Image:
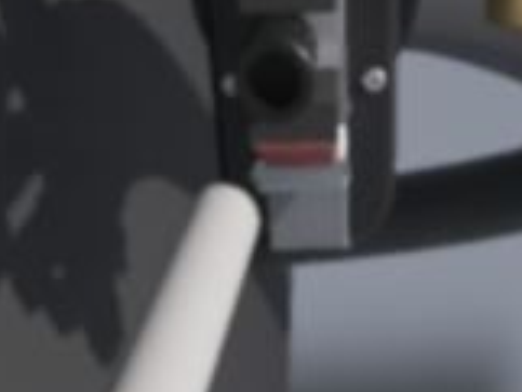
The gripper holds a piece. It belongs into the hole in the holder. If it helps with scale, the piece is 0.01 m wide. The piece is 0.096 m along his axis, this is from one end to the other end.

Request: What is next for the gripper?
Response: Swing the piece's tail end 3.0° right, pivoting on its leading end. Shift the piece 3.0 mm right and 1.6 mm toward the camera. Then push it straight in.
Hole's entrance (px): (273, 82)
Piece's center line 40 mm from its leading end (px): (170, 356)
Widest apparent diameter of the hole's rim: 61 px
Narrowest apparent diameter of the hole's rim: 56 px
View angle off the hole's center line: 15.6°
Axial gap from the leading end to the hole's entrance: 67.3 mm
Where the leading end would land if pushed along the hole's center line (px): (257, 85)
